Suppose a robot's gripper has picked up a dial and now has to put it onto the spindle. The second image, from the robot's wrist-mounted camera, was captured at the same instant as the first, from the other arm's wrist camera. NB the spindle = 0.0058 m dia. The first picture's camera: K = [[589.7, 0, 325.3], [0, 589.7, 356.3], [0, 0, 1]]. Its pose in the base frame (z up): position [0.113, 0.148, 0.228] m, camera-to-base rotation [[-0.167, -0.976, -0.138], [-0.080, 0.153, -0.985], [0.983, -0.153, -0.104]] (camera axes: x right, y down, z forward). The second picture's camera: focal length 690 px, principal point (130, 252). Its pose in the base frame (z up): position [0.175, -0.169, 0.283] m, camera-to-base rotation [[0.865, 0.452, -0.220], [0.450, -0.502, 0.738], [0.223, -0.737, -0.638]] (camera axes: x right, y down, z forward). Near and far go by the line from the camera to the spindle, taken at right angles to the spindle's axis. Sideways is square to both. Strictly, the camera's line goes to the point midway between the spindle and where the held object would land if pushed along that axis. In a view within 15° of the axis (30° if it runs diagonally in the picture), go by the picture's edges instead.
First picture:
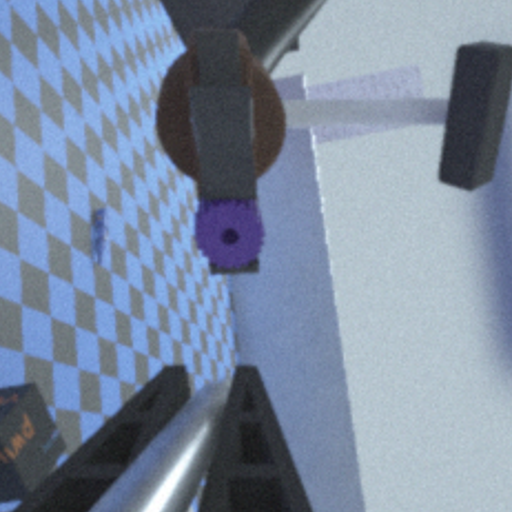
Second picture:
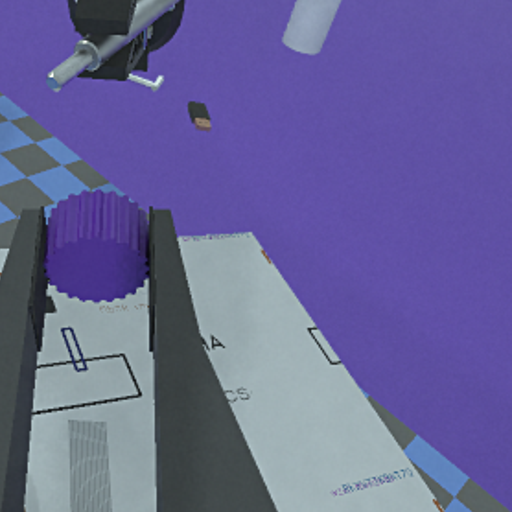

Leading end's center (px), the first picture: (229, 236)
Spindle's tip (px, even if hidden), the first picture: (225, 387)
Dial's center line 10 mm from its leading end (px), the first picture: (228, 224)
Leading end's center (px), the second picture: (98, 225)
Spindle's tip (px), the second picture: (52, 83)
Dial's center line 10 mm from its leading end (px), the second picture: (97, 257)
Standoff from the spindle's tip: 45.6 mm
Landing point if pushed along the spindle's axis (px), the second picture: (181, 131)
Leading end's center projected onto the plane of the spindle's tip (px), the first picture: (209, 224)

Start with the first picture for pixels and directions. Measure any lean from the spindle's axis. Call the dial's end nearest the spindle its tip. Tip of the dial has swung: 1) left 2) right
2

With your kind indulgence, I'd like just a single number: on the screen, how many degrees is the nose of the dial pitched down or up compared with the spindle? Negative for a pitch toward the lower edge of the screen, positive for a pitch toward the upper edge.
-28°

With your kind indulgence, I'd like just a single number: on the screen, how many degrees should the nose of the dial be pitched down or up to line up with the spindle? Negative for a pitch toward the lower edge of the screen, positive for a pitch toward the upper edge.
+28°

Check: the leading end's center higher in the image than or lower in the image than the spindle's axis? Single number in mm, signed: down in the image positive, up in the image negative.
-42.5

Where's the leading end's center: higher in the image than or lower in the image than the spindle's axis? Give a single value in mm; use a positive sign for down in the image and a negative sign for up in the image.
-42.5

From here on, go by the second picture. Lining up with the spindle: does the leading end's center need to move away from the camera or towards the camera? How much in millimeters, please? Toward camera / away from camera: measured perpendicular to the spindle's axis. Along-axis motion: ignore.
Away, 24.5 mm

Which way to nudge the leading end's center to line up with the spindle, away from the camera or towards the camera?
Away

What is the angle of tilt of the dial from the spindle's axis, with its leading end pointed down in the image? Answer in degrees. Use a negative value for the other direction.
-26

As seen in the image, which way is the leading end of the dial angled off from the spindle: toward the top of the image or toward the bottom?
top
